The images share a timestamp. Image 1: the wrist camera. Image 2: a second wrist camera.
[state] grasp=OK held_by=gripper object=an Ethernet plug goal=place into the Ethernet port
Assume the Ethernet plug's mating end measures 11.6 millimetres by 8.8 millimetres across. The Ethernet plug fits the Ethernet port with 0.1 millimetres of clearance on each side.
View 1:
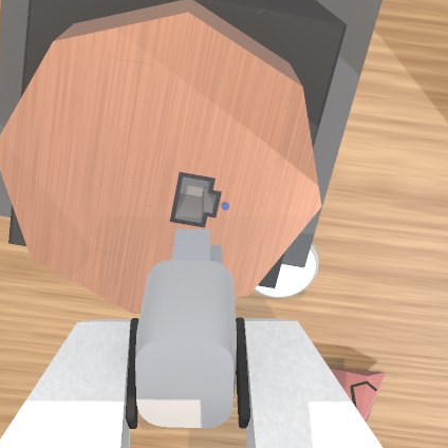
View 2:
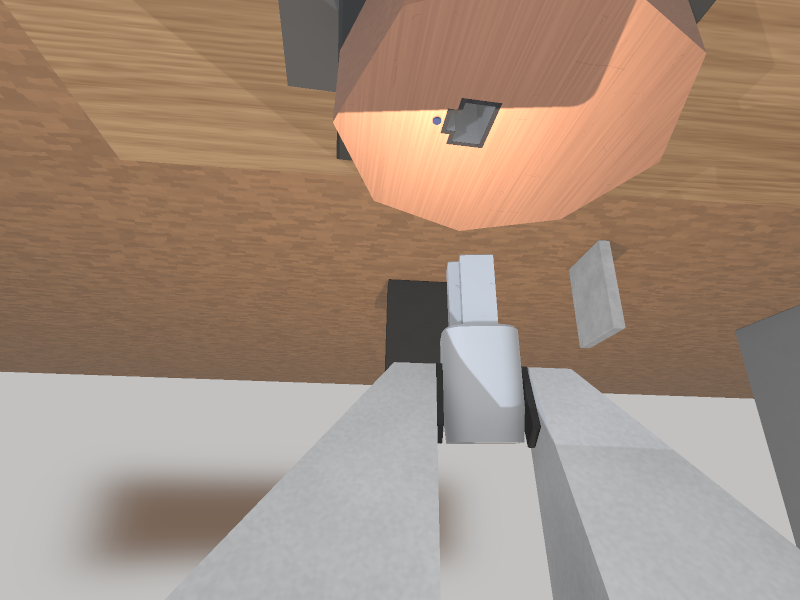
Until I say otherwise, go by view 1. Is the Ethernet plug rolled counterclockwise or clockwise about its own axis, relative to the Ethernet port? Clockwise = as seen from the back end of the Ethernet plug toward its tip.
counterclockwise
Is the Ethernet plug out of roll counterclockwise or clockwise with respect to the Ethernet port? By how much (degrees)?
counterclockwise, 10°
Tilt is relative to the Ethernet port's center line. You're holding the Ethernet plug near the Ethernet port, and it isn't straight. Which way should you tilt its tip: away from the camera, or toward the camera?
toward
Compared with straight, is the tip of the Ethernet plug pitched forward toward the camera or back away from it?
The tip is pitched back away from the camera.
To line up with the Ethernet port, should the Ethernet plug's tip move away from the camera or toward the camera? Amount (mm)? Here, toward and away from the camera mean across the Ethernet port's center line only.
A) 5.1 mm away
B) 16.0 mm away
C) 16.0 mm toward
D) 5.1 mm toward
A
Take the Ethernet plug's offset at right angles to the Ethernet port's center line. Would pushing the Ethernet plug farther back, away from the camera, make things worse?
No
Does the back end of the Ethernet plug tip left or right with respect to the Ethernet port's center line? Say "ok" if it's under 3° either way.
ok
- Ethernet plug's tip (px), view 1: [193, 255]
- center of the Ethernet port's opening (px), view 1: [192, 200]
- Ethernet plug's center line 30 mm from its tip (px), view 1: [186, 356]
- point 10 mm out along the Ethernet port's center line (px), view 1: [191, 219]
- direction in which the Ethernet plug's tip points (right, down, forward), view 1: [0.04, -0.30, 0.95]
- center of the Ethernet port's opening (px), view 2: [472, 124]
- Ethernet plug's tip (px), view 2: [473, 265]
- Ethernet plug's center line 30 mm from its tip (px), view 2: [481, 410]
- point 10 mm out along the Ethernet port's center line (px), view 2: [474, 159]
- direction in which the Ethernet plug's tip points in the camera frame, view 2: [0.00, -0.94, 0.33]
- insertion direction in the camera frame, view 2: [0.02, -0.92, 0.38]
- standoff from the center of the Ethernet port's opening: 33.9 mm
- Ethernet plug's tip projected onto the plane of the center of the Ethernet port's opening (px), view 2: [466, 140]
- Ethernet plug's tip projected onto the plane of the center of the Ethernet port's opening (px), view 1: [195, 182]
